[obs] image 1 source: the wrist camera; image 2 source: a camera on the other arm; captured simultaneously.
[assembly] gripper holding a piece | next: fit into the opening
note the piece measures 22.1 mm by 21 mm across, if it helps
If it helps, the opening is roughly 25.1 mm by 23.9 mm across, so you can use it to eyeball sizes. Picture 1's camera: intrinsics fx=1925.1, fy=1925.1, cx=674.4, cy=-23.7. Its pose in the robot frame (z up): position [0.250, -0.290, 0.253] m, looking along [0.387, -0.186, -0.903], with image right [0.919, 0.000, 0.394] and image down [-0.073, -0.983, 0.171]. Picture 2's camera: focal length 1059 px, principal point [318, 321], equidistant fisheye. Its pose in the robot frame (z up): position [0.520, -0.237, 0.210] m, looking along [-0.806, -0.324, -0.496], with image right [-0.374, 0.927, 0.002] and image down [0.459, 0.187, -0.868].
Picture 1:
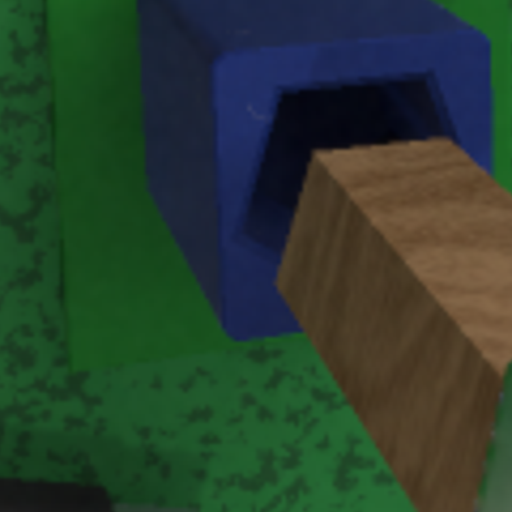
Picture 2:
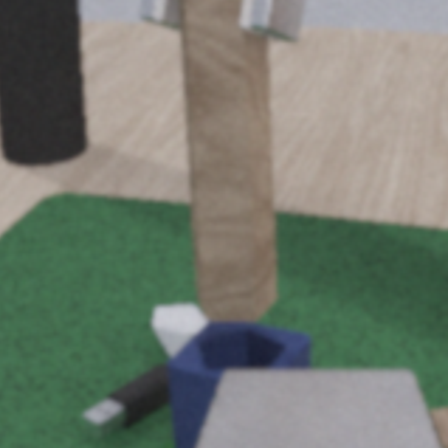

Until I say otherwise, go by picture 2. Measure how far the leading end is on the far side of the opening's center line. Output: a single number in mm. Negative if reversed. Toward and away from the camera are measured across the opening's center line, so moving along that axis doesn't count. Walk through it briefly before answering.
Picture 2: leading end at [235, 303], opening at [240, 348]
Picture 1: leading end at [383, 235], opening at [359, 184]
Let g be the gap along the axis, d the offset away from picture 2's camera, and s the offset to the right in picture 2
s ≈ -0.9 mm
In picture 2 it looks 12.2 mm out along the axis: 0.86 g + 0.52 d = 12.2
In picture 1 it looks -1.6 mm across the axis (right is positive): -0.98 d + 0.19 s = -1.6
Solving: g = 13.3 mm, d = 1.5 mm
Final answer: 1.5
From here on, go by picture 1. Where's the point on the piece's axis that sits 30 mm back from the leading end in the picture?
[473, 342]
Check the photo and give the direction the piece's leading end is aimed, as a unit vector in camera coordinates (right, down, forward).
[-0.39, -0.19, 0.90]
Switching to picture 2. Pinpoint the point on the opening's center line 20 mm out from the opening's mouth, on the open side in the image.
[237, 284]
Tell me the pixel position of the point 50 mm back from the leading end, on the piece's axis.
[226, 128]
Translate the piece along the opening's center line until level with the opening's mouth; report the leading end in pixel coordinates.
[236, 346]
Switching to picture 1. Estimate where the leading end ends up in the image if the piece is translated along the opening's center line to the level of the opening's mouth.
[351, 198]
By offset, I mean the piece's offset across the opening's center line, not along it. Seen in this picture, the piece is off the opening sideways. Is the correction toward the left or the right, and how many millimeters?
Toward the right, 0.9 mm
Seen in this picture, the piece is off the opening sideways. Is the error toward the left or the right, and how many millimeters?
Toward the left, 0.9 mm
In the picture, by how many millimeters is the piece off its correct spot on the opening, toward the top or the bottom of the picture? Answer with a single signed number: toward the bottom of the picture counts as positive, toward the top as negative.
+1.4 mm
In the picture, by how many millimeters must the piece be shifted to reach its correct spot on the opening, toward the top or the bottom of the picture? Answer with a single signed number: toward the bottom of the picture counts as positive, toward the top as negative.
-1.4 mm
